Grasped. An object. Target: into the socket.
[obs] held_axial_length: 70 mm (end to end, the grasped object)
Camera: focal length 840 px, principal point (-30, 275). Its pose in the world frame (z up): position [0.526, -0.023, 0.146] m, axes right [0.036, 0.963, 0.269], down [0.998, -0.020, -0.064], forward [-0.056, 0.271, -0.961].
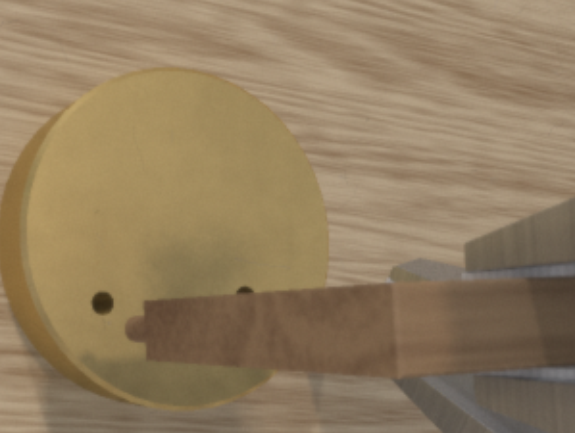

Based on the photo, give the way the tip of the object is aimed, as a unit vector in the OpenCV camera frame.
[-0.27, 0.06, 0.96]

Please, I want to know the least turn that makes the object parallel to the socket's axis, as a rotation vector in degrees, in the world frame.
[0, 0, 0]

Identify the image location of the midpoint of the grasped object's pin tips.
(220, 324)

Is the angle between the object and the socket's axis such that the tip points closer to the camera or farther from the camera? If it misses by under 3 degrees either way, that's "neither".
neither

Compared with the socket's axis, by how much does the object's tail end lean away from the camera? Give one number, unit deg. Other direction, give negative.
0

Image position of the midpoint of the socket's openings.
(175, 300)

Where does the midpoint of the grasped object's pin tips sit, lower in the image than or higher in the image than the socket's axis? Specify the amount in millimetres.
Lower, 5 mm

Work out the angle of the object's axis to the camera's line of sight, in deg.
32 degrees

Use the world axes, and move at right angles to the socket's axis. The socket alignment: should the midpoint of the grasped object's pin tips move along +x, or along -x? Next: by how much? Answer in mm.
-x, 5 mm

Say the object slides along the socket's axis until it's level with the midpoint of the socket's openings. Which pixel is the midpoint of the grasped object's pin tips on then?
(153, 325)

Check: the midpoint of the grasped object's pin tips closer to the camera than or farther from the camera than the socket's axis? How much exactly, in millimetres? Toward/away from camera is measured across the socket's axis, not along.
Closer, 6 mm

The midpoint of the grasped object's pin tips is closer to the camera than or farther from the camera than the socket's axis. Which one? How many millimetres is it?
Closer, 6 mm

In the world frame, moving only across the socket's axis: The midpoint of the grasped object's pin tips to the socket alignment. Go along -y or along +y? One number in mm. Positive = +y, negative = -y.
6

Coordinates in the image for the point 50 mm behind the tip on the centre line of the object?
(429, 322)

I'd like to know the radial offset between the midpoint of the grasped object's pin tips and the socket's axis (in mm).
8 mm
